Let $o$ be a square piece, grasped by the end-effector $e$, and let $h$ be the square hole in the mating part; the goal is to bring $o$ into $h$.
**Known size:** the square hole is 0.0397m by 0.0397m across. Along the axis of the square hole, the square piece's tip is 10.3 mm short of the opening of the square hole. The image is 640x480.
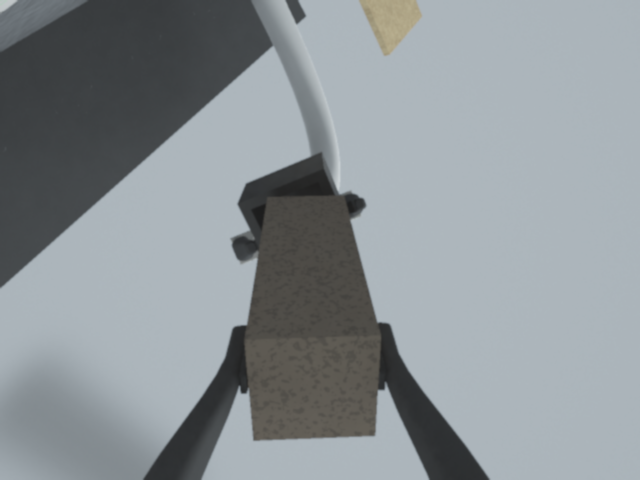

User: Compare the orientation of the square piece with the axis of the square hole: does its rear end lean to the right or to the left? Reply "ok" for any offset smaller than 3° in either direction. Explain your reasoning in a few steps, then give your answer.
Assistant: Tip at (306, 231)
50 mm back along its center line: (308, 277)
If it were straight, that would be at (306, 273)
The difference has a component of 2.2 px to the right
At about 2.28 px/mm, that's 2.2 / 2.28 = 1.0 mm
Its rear end leans asin(1.0 / 50) = 1° that way, so its tip points to the left
=> ok
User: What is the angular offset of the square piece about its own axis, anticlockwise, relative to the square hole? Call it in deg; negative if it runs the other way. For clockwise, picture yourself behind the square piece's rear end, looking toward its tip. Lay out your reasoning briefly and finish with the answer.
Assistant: Across its tip, its midline runs from (269, 232) to (343, 230)
Matched to the square hole, that would run from (272, 244) to (341, 217)
So it's rolled about 22° clockwise
=> -22
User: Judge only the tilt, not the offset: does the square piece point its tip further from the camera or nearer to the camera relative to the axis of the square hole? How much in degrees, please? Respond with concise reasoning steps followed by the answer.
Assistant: If it were straight, the square piece would be seen about 22° from end-on
It's seen about 24° from end-on
Its rear end leans 24 - 22 = 2° further from the camera, so its tip points nearer to the camera
=> 2° nearer
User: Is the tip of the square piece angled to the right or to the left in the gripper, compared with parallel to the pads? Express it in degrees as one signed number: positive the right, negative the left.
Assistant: -1
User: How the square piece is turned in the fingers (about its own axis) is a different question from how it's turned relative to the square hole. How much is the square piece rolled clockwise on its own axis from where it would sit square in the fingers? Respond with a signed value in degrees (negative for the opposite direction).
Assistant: 0
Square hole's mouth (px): (298, 227)
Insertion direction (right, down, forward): [-0.03, -0.38, 0.92]
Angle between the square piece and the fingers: 2°
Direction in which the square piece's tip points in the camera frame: [-0.04, -0.42, 0.91]
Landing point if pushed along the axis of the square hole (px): (306, 224)
